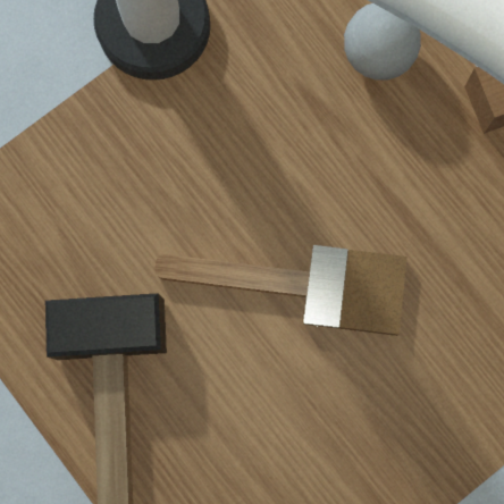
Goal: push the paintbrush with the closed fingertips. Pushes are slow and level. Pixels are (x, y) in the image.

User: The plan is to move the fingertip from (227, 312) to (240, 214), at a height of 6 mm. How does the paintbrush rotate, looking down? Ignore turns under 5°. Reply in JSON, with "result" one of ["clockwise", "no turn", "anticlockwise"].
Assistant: {"result": "clockwise"}
